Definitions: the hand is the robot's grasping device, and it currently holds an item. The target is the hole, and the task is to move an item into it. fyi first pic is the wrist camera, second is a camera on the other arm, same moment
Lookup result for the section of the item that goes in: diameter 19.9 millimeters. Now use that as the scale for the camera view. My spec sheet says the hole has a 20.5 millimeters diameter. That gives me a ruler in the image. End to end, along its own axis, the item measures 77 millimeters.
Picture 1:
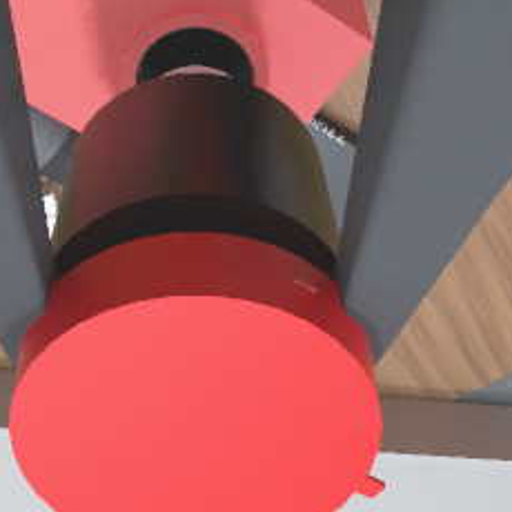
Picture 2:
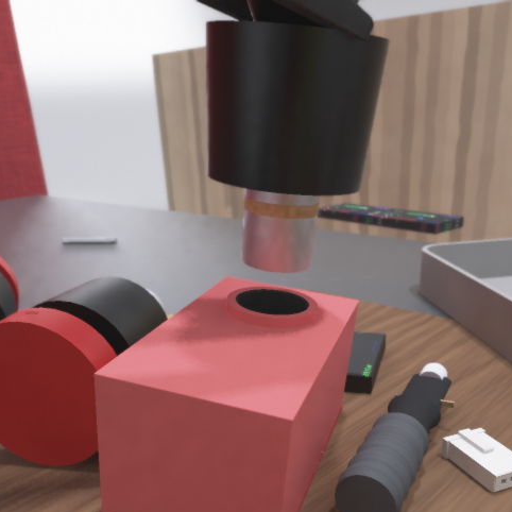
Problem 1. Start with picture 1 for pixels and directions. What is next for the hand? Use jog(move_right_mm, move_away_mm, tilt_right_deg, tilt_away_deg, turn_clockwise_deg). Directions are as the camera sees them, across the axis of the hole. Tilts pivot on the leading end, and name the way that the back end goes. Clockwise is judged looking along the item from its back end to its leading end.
jog(0.0, 0.0, 0, 0, 0)
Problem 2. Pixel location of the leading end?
[195, 115]
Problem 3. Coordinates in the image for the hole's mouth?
[195, 82]
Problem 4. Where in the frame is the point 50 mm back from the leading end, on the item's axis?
[195, 299]
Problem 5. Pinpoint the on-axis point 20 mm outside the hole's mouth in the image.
[195, 141]
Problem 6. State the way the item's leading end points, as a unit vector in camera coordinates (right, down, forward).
[0.00, -0.66, 0.75]
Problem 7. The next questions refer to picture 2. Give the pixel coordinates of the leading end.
[276, 262]
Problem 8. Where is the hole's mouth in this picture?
[272, 301]
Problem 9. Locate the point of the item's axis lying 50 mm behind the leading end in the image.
[295, 60]
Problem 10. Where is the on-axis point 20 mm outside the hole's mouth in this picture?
[278, 232]
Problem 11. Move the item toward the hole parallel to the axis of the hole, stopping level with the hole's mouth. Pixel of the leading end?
[272, 301]
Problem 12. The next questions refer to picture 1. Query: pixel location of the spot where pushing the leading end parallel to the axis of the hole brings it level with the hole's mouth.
[195, 82]
